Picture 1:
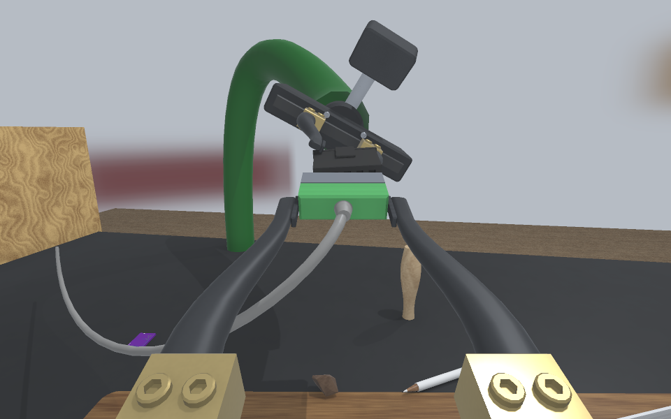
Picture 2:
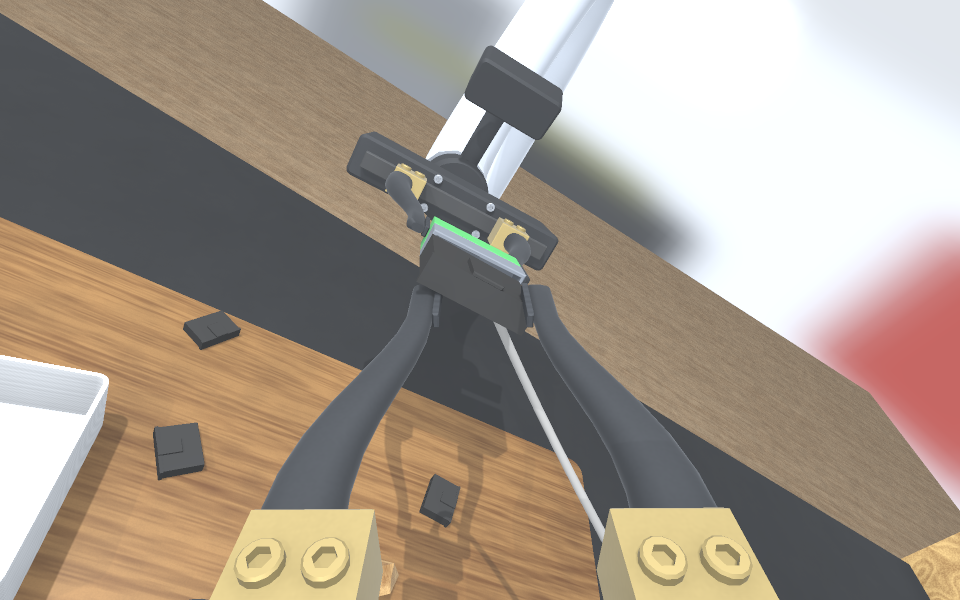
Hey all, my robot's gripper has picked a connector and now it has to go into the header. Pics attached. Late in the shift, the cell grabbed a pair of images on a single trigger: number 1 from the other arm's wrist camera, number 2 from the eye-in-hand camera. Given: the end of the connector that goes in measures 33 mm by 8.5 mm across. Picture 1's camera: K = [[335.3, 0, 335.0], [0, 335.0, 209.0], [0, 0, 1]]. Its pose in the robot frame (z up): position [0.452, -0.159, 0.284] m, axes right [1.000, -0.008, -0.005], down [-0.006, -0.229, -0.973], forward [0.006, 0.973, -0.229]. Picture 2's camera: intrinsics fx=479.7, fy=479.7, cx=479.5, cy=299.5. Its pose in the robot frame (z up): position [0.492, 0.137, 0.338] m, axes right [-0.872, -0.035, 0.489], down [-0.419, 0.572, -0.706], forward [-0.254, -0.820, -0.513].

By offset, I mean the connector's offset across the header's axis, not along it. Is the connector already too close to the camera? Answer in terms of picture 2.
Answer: Yes
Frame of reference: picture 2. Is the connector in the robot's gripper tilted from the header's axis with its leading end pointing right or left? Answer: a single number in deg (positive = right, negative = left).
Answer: -1
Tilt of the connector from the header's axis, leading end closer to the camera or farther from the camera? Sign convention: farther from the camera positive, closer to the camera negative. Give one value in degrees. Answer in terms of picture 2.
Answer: -1
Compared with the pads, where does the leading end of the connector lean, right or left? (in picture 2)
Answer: Left
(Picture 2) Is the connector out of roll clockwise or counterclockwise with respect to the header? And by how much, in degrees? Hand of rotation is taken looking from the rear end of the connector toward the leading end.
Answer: Clockwise, 3°
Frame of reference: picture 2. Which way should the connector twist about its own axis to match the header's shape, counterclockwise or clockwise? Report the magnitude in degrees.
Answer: Counterclockwise, 3°
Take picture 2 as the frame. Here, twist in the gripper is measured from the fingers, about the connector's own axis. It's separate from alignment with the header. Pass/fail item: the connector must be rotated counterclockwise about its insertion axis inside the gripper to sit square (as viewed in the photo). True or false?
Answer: True
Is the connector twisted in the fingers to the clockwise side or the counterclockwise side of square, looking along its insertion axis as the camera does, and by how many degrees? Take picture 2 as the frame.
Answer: the clockwise side, 31 degrees
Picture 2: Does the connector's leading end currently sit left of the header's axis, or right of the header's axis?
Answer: Left
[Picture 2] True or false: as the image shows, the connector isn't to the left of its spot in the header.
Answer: False
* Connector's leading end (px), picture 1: (347, 174)
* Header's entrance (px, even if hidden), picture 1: (342, 183)
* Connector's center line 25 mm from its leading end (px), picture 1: (344, 156)
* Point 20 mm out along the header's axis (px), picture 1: (341, 167)
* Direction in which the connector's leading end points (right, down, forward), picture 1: [0.03, 0.48, -0.87]
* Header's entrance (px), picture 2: (473, 267)
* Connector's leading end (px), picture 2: (470, 268)
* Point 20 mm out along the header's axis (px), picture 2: (479, 286)
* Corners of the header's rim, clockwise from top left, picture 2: (436, 234), (521, 277), (508, 298), (424, 257)
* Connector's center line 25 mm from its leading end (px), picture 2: (479, 296)
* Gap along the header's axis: 8.4 mm
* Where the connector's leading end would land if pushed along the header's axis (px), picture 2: (468, 261)
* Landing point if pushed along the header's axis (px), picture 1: (348, 181)
